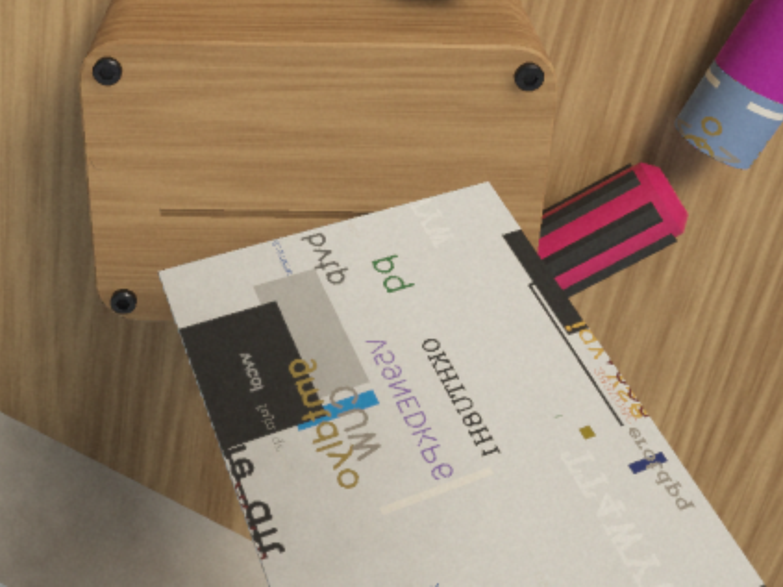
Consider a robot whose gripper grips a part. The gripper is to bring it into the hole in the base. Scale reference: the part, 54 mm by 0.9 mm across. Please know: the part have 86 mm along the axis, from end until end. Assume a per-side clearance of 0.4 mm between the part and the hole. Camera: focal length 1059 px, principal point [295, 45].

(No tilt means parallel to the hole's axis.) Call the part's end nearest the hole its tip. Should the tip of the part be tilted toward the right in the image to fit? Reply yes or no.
yes

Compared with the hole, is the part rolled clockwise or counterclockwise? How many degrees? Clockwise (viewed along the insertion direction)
0°

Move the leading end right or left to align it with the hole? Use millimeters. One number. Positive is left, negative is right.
3.9

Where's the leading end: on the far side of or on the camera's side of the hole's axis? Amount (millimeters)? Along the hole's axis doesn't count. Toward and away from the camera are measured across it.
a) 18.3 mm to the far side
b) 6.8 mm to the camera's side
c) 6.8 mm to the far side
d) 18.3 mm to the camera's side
d

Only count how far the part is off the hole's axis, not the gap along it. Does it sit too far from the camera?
No.

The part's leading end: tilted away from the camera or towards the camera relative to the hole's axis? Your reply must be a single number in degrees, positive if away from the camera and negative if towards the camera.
-19

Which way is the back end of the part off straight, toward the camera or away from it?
Away from the camera, by 19°.

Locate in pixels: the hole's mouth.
[307, 214]

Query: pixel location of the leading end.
[331, 225]

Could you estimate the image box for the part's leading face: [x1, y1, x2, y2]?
[167, 182, 480, 271]

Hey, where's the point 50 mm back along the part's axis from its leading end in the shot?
[494, 538]

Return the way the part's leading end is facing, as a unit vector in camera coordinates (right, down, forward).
[-0.36, -0.63, 0.69]

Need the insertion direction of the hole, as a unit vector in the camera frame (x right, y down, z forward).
[0.01, -0.41, 0.91]

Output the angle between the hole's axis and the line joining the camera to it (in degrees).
33°

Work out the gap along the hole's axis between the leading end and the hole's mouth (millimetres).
30.8 mm
